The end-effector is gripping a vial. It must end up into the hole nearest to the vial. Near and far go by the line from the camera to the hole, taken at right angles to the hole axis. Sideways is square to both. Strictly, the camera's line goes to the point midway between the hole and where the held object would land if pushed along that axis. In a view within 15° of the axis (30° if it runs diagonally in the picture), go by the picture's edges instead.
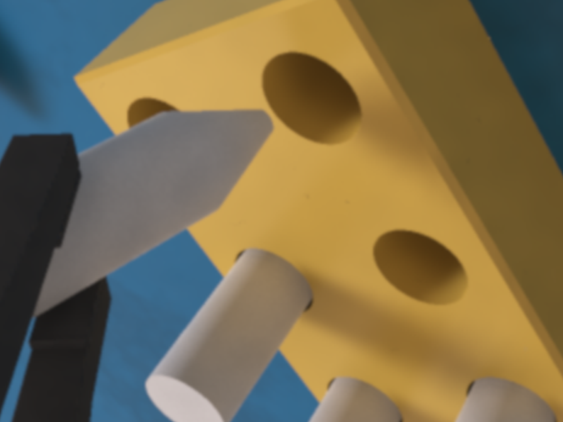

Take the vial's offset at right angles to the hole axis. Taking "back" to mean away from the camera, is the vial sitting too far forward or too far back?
too far back
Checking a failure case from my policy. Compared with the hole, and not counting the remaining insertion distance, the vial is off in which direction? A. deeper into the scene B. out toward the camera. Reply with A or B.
A
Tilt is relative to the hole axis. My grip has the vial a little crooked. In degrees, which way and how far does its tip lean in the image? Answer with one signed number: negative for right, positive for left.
-18.5°
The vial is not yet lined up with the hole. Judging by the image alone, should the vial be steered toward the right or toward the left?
Toward the right
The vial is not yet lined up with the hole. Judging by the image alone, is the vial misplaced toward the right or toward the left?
Toward the left
